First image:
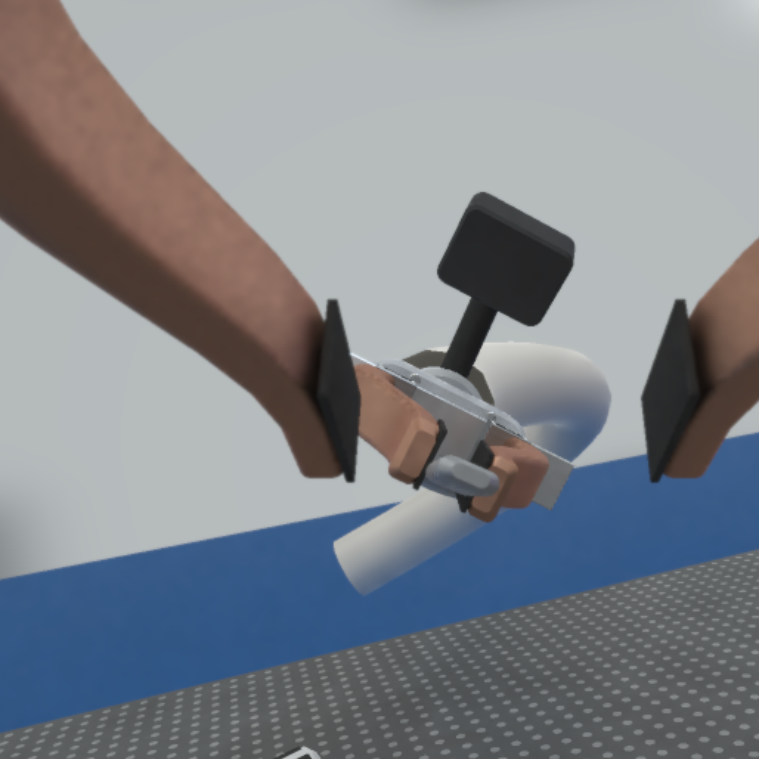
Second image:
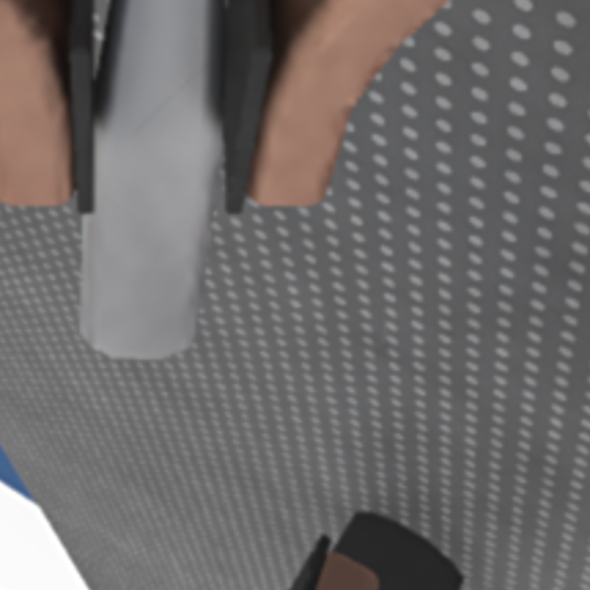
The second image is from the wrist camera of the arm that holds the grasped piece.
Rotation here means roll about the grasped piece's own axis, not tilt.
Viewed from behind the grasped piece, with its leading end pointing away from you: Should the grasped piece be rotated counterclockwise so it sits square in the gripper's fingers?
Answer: Yes
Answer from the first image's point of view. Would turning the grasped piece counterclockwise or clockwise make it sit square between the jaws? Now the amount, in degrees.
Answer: Clockwise, 3°
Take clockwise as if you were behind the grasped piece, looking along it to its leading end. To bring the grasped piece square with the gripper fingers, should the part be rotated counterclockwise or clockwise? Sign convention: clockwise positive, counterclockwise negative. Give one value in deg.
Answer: -3
